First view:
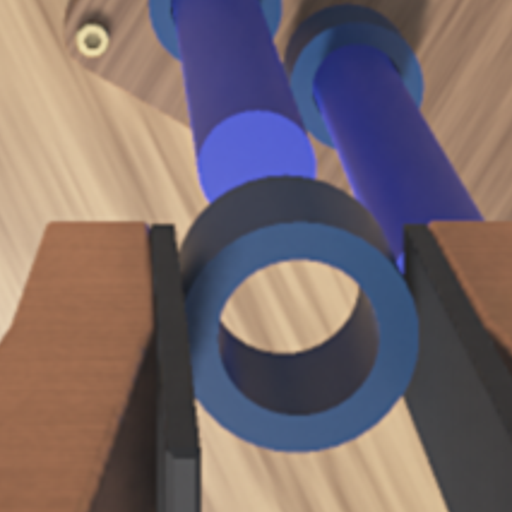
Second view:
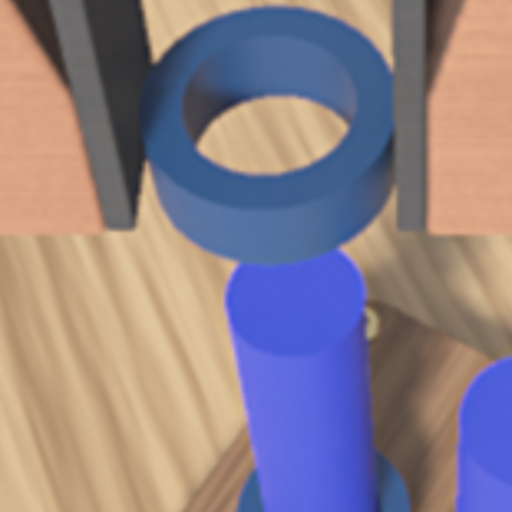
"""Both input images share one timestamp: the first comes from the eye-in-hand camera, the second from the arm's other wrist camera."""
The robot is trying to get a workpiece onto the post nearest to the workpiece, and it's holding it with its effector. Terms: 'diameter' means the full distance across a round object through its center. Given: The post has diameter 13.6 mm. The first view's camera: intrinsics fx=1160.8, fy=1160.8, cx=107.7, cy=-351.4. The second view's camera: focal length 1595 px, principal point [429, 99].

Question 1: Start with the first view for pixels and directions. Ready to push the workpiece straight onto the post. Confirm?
Yes. It's lined up and straight, so slide it straight on.
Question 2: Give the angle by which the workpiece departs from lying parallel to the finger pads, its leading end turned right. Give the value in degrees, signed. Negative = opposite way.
0
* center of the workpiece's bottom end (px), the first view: [284, 280]
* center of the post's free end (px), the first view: [257, 168]
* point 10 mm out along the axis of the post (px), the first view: [269, 216]
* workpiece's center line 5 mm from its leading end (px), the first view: [292, 313]
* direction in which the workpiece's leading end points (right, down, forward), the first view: [0.00, -0.06, 1.00]
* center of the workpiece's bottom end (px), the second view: [276, 162]
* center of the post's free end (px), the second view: [294, 295]
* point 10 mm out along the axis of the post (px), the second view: [287, 239]
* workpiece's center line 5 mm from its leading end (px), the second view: [271, 127]
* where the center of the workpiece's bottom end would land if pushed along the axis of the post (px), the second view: [293, 293]
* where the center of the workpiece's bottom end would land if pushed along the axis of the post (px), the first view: [255, 166]
